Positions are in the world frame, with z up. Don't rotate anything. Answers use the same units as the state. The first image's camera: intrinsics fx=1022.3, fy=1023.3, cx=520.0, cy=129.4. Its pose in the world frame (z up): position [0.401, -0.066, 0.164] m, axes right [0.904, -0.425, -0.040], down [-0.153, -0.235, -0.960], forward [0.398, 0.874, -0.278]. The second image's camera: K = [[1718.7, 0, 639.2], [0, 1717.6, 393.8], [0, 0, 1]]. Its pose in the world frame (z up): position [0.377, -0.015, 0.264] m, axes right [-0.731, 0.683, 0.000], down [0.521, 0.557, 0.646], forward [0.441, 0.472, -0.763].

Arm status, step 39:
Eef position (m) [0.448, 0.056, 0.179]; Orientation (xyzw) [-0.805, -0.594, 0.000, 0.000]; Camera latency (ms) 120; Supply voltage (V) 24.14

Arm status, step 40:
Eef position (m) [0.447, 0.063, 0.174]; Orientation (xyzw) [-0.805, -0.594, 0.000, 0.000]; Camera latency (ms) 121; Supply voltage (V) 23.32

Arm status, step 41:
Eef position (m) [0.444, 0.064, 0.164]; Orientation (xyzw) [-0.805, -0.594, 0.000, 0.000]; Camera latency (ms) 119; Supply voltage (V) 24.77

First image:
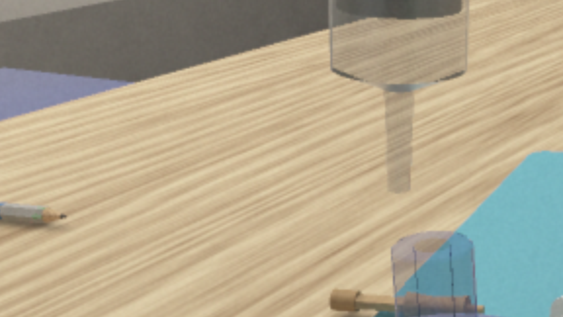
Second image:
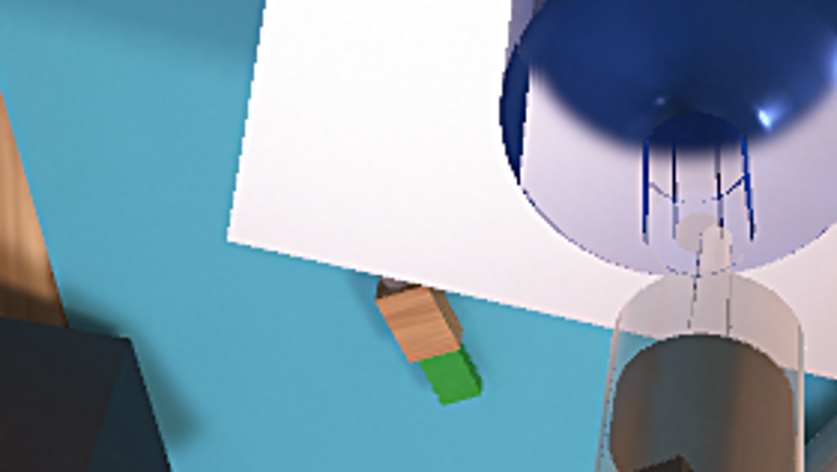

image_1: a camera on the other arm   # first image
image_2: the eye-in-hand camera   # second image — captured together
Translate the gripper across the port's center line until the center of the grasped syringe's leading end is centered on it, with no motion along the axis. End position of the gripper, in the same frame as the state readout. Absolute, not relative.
[0.450, 0.068, 0.164]

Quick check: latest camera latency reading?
119 ms

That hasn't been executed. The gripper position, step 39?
[0.448, 0.056, 0.179]

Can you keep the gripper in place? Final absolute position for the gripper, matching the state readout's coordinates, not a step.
[0.444, 0.064, 0.164]
